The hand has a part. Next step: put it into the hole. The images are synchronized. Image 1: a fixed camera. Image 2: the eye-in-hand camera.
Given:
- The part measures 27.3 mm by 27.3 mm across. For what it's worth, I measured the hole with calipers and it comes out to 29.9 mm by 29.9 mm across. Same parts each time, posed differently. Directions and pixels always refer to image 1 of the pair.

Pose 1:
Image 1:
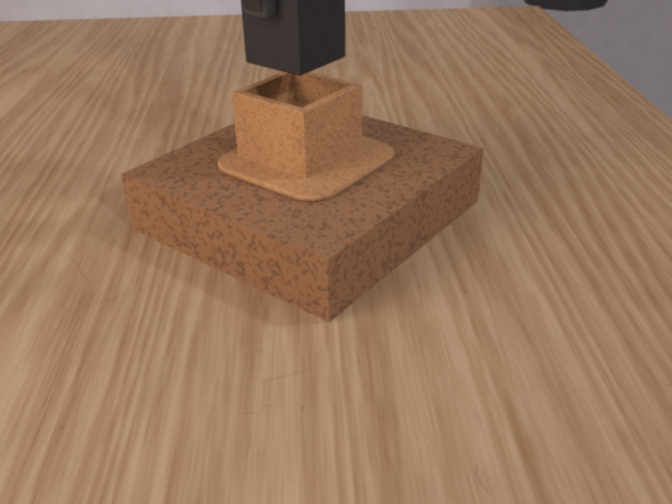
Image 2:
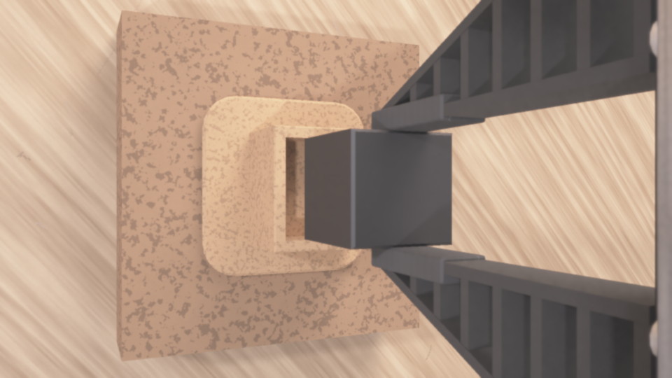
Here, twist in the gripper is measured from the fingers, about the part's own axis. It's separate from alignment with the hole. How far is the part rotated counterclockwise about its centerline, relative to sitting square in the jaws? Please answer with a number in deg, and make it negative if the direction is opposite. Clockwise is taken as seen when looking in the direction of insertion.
0
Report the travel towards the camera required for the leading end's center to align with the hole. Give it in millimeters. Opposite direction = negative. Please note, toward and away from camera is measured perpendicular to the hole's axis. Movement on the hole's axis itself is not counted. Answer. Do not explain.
0.0
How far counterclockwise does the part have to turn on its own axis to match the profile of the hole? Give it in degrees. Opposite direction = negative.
0
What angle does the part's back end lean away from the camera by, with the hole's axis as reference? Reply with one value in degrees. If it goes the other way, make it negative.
0
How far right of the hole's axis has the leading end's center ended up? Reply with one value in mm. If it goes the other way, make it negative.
0.0
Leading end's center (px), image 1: (296, 60)
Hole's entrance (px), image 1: (297, 88)

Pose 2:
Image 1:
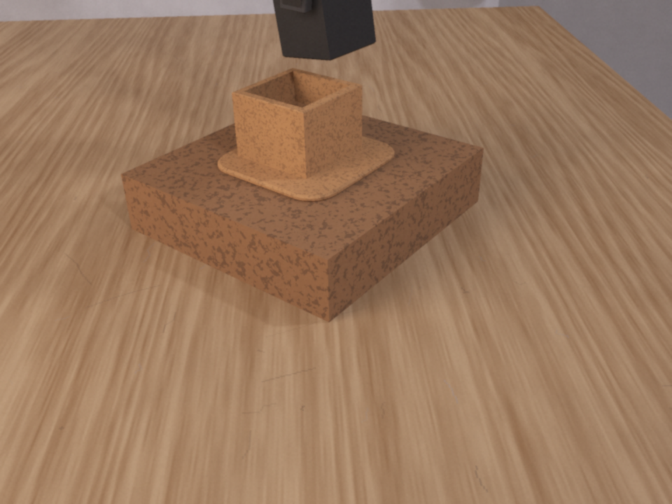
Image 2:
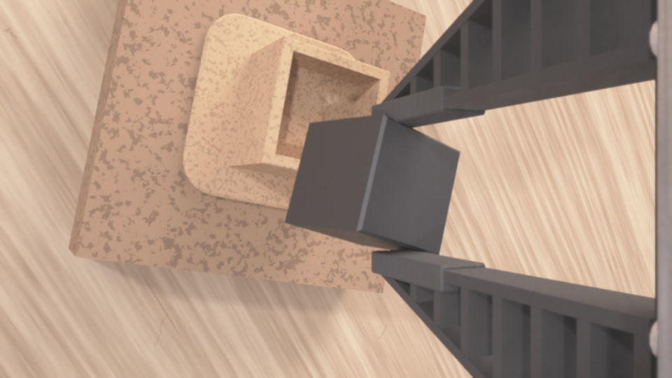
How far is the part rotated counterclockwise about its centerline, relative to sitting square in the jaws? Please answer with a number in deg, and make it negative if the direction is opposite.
-16
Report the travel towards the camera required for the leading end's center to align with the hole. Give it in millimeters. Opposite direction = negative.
16.6
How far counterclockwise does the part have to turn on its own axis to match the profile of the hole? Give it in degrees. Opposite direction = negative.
5
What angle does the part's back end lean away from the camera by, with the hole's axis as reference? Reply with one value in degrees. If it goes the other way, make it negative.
5
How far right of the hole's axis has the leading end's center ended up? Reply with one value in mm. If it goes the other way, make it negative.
13.3
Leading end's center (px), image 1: (329, 50)
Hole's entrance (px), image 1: (297, 88)

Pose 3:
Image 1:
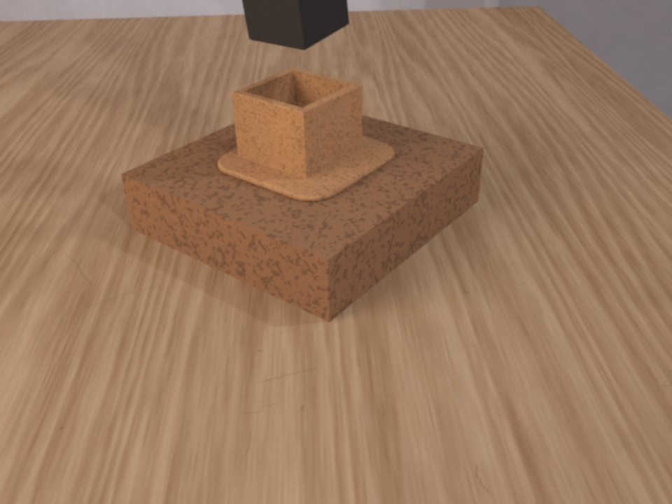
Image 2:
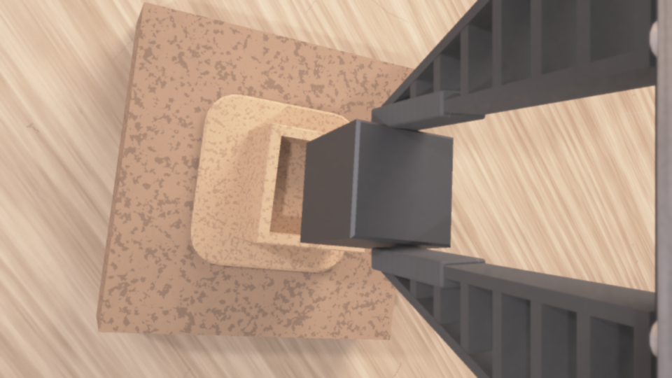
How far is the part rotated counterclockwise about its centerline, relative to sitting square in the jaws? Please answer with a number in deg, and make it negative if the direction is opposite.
-7
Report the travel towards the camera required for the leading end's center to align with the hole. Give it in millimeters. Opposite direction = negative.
1.3
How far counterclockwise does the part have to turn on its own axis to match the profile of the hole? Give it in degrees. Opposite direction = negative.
-1
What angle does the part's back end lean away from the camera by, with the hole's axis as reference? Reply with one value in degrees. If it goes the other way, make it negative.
-4
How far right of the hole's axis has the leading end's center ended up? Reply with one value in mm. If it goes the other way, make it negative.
1.8
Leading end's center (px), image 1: (299, 32)
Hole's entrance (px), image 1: (297, 88)

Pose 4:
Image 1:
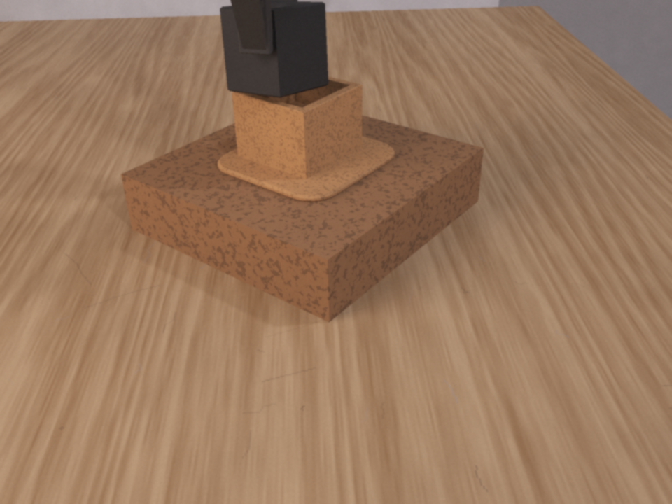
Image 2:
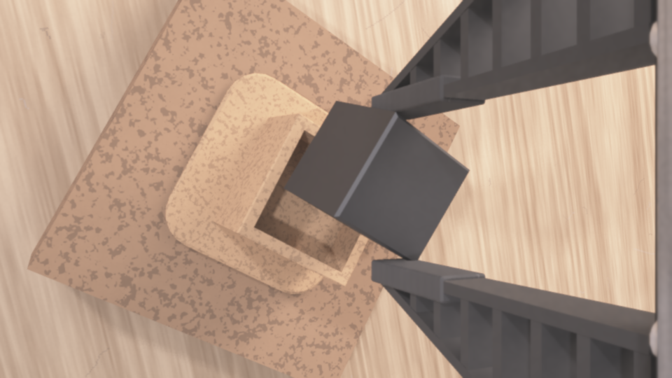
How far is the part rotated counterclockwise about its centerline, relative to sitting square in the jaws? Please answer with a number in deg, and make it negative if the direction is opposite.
-28
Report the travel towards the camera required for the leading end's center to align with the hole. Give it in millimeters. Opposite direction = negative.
-8.3
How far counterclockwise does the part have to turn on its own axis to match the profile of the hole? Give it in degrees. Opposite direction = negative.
1
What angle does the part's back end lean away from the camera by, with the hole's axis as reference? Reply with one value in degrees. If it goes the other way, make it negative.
9
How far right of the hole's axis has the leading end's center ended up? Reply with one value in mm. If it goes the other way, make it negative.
-7.4
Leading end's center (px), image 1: (278, 88)
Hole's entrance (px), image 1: (297, 88)

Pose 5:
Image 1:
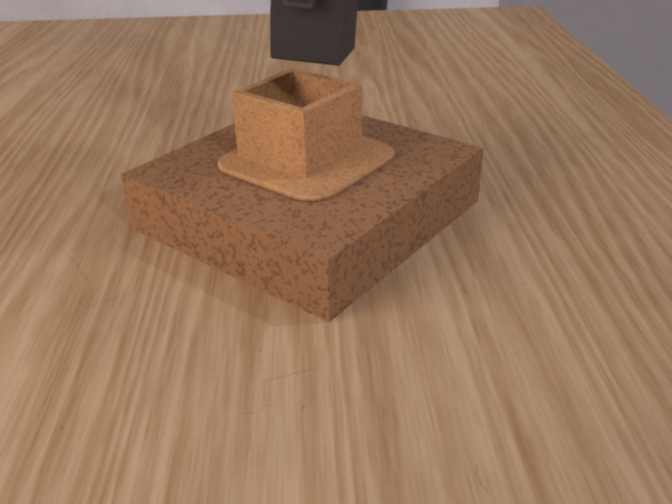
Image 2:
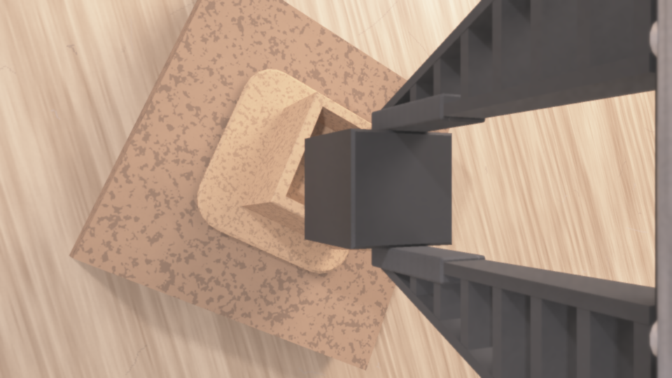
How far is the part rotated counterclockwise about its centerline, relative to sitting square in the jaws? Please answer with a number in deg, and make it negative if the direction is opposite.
0
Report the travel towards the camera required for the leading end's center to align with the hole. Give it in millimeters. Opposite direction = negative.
4.2
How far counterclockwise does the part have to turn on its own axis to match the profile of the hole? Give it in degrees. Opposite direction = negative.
-25
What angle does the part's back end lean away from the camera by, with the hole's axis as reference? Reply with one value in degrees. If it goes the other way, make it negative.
3
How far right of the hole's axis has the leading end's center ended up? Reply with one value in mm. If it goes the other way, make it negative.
6.9
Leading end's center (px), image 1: (313, 54)
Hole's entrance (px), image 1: (297, 88)

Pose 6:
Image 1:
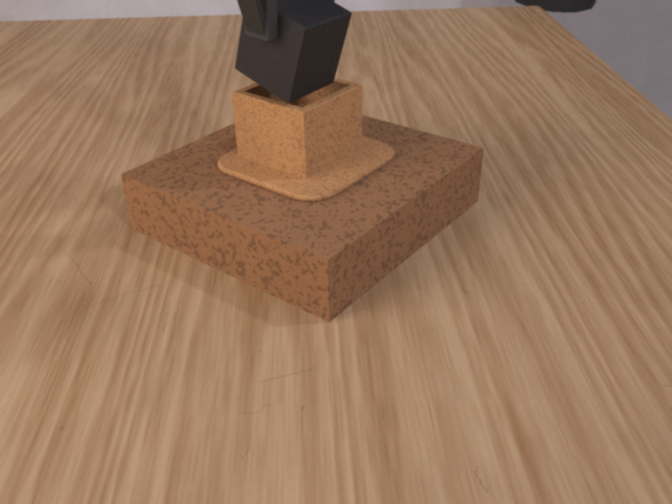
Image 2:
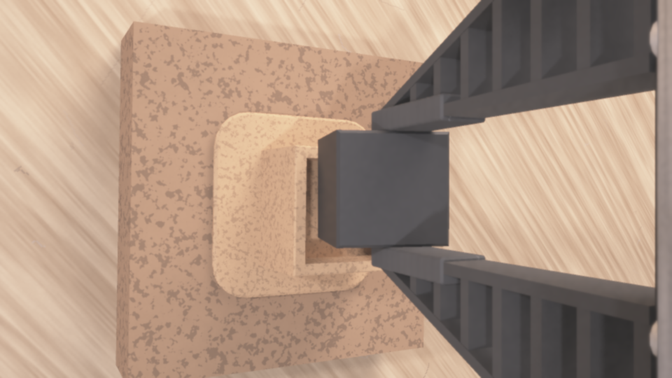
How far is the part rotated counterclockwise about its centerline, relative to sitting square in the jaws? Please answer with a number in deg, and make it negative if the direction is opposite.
0
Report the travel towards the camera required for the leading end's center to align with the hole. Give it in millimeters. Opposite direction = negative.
-4.4
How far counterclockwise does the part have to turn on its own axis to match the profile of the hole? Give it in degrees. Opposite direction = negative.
-1
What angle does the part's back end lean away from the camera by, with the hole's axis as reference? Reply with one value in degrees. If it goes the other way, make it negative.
-12
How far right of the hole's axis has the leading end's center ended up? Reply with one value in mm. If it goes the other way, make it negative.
-4.8
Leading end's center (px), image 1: (284, 77)
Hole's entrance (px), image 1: (297, 88)
